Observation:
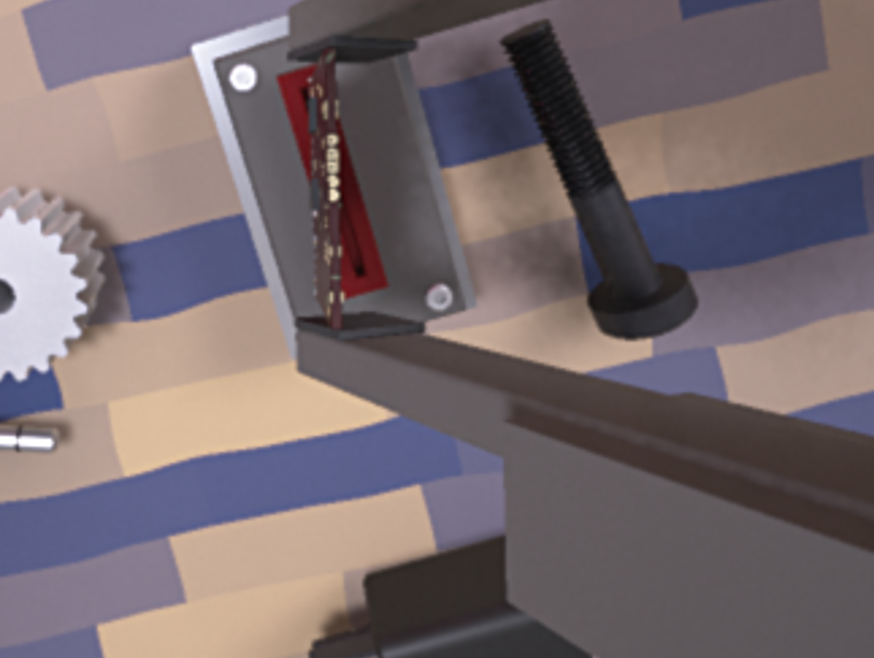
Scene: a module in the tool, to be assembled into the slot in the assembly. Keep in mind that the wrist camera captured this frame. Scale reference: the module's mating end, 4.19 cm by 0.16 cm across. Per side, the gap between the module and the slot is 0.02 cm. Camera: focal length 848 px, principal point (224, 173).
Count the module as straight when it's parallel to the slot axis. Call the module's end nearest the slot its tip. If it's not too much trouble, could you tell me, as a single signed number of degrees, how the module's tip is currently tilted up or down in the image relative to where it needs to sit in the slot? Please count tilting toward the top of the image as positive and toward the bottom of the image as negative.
-11.7°

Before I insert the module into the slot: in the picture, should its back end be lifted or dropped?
Dropped

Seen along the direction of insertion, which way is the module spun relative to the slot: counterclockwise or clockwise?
It's spun clockwise.

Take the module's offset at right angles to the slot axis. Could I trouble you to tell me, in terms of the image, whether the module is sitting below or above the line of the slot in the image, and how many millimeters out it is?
Above, 2 mm

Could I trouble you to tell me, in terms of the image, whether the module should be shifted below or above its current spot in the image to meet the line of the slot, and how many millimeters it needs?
Below, 2 mm

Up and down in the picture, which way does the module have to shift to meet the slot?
Down

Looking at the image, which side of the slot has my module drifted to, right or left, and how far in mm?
Left, 5 mm
